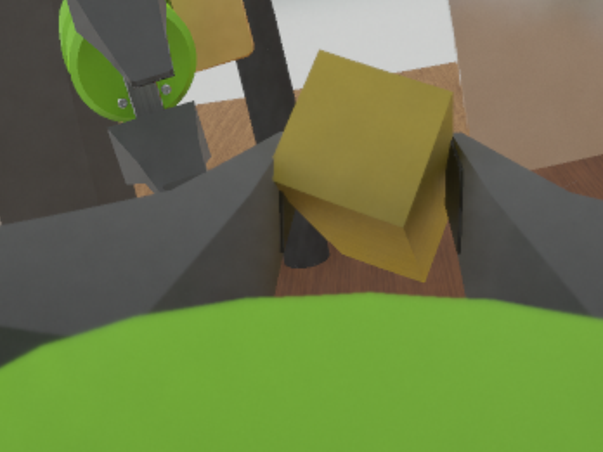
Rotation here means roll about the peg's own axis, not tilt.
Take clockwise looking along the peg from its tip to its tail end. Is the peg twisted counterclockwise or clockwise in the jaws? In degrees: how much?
20 degrees counterclockwise
